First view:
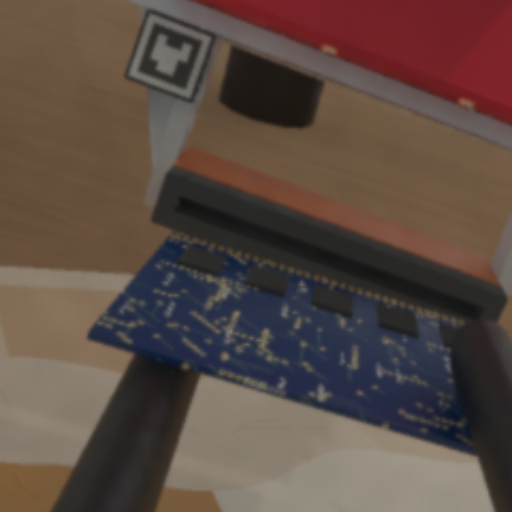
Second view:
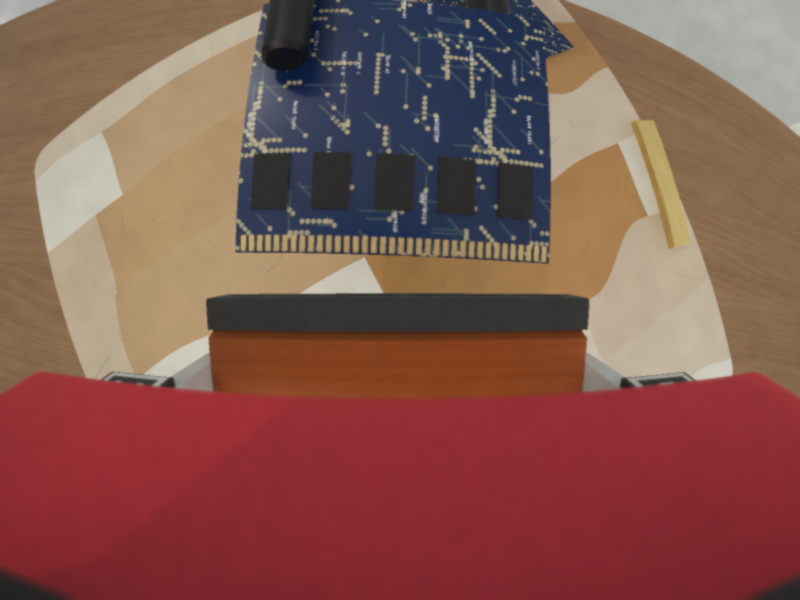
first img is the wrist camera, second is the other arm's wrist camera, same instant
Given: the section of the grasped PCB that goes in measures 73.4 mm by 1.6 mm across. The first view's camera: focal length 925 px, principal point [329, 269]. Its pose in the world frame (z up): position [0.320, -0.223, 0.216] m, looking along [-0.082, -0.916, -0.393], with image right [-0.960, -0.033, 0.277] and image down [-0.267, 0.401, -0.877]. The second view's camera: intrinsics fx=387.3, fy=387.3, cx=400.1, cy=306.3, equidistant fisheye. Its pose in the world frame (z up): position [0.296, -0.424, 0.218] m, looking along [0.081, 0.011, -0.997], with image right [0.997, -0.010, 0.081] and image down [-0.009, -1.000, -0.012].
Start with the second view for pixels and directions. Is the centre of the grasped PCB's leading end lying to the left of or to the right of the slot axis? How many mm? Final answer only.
left, 1 mm
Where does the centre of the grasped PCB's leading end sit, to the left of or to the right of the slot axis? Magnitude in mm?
left, 1 mm
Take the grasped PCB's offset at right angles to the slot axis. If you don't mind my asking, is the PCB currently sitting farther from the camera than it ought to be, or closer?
farther
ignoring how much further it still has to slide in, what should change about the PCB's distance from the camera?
make it closer
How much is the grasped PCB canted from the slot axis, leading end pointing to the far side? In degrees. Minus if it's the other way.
1
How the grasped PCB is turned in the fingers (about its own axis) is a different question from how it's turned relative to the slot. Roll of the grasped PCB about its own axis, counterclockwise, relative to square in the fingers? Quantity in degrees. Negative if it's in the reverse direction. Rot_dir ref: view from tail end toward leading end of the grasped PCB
-17
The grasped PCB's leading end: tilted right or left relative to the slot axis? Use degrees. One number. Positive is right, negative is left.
-2
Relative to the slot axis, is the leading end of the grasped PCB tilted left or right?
left
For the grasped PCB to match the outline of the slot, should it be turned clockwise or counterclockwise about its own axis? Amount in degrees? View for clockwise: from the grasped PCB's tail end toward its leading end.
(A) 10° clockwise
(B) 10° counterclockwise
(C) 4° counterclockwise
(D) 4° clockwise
D
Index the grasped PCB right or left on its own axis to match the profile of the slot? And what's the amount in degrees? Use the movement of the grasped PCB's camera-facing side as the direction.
left, 4°
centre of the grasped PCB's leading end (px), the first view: [329, 283]
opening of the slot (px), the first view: [331, 260]
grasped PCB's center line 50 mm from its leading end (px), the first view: [321, 364]
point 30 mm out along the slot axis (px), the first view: [332, 302]
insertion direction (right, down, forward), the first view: [0.00, -0.29, 0.96]
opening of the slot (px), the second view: [397, 295]
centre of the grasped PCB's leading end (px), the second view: [394, 255]
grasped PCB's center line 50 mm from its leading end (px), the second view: [402, 53]
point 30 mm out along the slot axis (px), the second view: [397, 159]
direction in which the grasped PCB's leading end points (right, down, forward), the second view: [-0.04, 0.99, 0.12]
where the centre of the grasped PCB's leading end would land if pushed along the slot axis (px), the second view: [394, 294]
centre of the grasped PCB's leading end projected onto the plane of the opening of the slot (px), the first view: [329, 271]
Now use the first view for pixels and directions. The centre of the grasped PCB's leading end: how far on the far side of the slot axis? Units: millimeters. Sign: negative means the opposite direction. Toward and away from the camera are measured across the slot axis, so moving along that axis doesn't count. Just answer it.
3
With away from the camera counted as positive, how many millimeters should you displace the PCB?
-3 mm
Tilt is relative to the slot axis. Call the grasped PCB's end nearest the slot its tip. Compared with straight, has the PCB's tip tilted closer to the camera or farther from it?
Farther from the camera.
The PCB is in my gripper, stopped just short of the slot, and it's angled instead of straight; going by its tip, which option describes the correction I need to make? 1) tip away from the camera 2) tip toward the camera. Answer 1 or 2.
2
